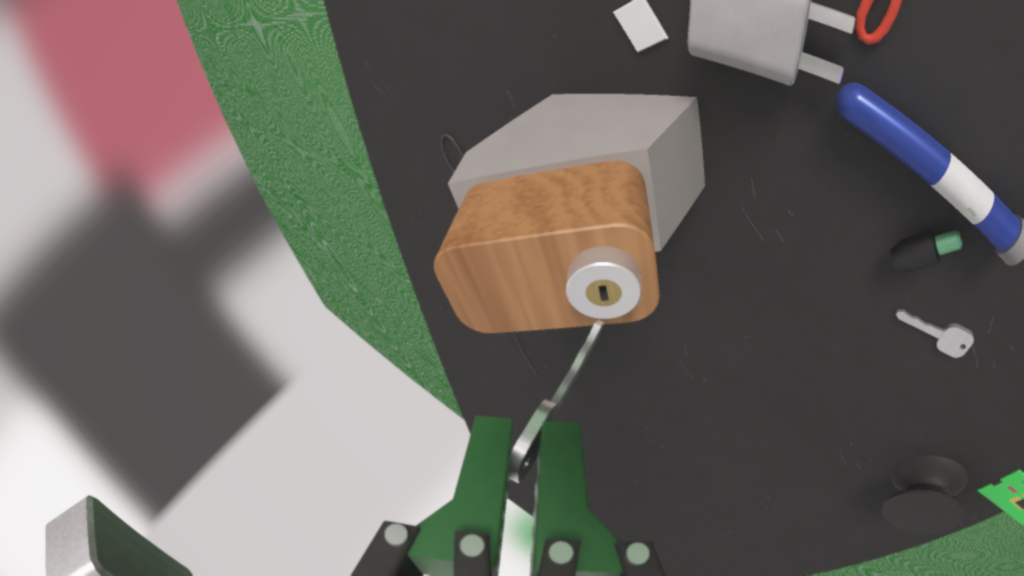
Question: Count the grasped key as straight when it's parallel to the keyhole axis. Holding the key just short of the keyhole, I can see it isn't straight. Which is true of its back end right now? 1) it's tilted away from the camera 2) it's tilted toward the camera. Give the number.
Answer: 1
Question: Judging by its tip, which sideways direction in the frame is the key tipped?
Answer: Right
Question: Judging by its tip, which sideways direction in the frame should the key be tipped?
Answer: Left
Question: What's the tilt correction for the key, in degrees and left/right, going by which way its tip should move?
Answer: 21° left
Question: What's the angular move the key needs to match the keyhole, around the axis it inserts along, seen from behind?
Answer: 17 degrees counterclockwise
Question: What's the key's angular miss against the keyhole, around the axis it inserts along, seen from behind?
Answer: 17 degrees clockwise
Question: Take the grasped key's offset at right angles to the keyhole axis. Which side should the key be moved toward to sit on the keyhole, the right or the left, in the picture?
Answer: right
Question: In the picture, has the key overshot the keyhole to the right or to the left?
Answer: It has overshot to the left.
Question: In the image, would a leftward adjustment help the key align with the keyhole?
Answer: No
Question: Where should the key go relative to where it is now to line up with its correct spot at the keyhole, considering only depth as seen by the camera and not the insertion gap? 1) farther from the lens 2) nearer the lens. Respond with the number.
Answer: 1
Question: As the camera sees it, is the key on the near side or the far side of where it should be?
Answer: the near side
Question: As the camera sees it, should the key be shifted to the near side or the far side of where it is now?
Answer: the far side
